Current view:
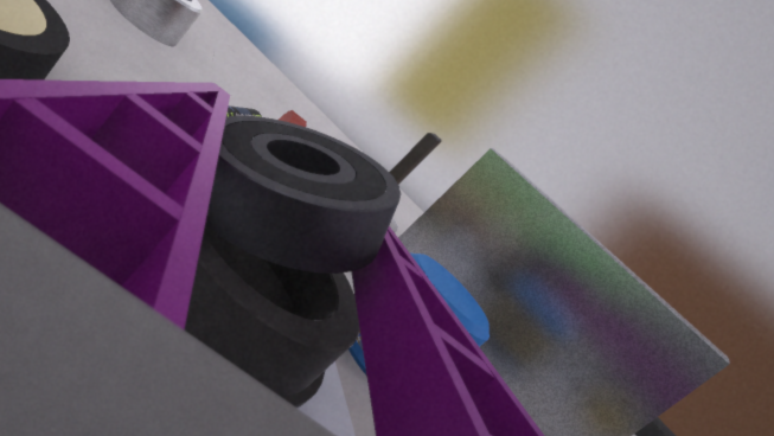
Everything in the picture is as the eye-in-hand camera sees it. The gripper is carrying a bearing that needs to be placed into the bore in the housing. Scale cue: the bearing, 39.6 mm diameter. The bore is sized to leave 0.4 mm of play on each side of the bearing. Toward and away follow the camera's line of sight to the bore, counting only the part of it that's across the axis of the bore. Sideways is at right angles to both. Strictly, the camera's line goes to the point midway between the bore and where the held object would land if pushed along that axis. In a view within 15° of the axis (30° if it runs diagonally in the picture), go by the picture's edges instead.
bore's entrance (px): (265, 238)
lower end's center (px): (284, 212)
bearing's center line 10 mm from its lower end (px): (299, 168)
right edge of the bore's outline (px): (336, 307)
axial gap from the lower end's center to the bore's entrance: 8 mm
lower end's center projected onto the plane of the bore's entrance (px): (258, 239)
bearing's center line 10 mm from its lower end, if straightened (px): (317, 177)

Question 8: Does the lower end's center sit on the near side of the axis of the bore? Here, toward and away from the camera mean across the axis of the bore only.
yes

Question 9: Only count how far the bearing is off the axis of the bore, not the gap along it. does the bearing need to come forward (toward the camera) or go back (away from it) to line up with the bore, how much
back, 3 mm

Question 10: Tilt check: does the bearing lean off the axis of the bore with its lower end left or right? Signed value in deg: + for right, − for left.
22

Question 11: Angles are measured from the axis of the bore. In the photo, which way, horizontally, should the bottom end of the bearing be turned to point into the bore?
Left
